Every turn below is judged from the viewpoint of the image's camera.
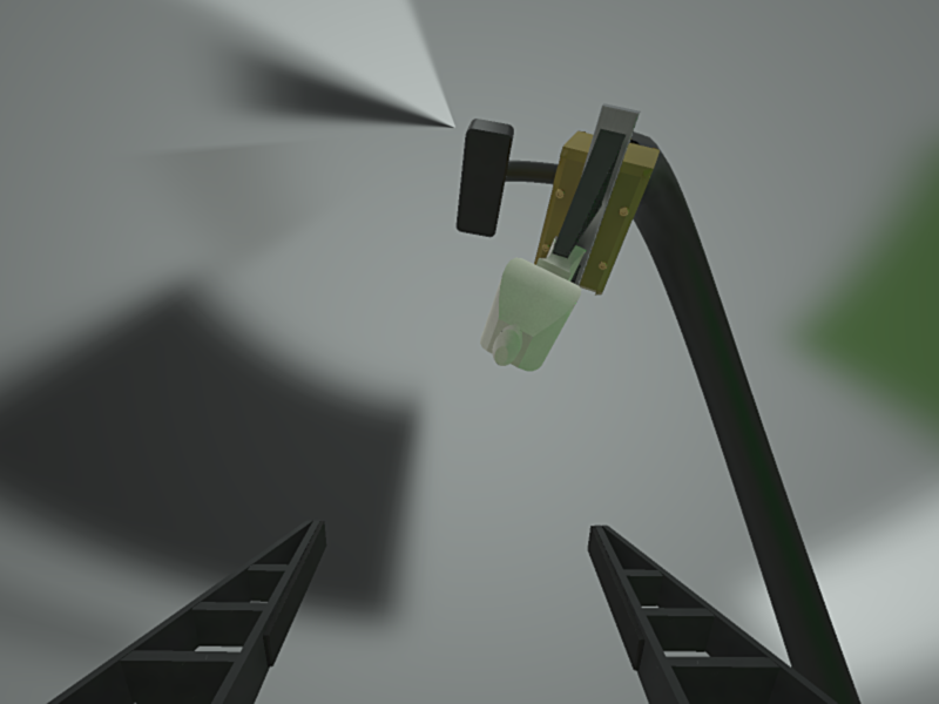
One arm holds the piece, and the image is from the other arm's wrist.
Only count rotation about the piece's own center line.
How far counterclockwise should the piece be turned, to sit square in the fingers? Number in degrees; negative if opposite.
8

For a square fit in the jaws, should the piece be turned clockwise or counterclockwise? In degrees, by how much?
Counterclockwise, 8 degrees
